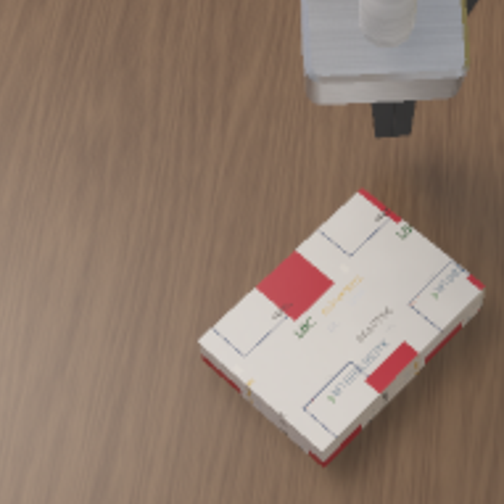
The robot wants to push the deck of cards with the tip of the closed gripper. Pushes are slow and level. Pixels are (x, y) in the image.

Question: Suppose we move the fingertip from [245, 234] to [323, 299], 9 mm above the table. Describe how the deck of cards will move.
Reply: It slides along with almost no turn.
